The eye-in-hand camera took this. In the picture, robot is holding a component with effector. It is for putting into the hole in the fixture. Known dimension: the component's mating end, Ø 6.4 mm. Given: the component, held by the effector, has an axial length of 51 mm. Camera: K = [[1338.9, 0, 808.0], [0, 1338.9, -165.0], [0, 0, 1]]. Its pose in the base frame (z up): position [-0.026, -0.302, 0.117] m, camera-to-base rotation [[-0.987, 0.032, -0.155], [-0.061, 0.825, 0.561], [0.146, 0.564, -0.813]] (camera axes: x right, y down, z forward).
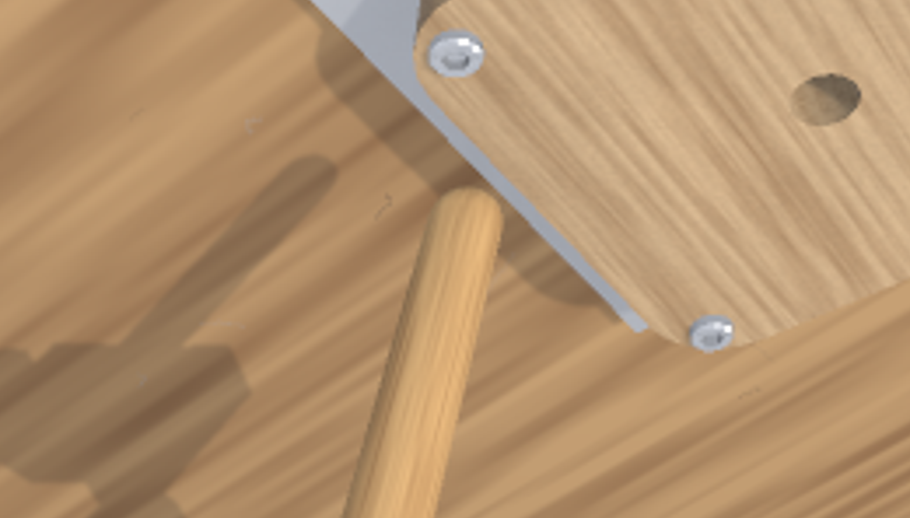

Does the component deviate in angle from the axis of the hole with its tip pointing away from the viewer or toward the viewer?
Toward

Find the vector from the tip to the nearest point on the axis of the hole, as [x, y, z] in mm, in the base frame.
[-33.5, 2.0, 0.0]

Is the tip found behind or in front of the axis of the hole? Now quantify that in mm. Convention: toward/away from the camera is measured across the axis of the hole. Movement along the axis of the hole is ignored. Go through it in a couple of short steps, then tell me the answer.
Tip at (472, 194), hole at (825, 100)
Gap along the axis ≈ 10.6 mm
Pushed straight in, it lands at (479, 107)
Its miss has a component of 26.9 px toward the viewer
Scale that way ≈ 7.3 px/mm
Offset = 26.9 / 7.3 = 3.7 mm
Final answer: 3.7 mm in front

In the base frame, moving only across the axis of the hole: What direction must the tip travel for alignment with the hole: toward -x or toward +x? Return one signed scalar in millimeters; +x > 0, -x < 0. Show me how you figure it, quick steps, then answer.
Move to the right ≈ 33.3 mm, along [-1.00, -0.05, 0.00]
Move away from the viewer ≈ 3.7 mm, along [-0.05, 1.00, 0.00]
x: 33.3 × -1.0 + 3.7 × -0.05 = -33.5 mm
Final answer: -33.5

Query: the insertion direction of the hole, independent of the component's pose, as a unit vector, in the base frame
[0.00, 0.00, -1.00]

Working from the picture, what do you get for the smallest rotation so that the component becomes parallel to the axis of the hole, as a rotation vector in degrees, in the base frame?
[4, -9, 0]

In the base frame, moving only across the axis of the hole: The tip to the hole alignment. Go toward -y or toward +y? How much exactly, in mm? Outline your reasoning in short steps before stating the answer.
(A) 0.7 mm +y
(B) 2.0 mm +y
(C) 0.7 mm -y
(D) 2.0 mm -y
Move to the right ≈ 33.3 mm, along [-1.00, -0.05, 0.00]
Move away from the viewer ≈ 3.7 mm, along [-0.05, 1.00, 0.00]
y: 33.3 × -0.05 + 3.7 × 1.0 = 2.0 mm
Final answer: B

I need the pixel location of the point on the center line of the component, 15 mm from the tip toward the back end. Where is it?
(432, 349)

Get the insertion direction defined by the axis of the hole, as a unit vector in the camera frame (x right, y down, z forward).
[-0.15, -0.56, 0.81]

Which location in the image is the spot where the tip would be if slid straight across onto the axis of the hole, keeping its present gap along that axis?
(842, 183)

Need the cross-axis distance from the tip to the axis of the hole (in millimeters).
33.5
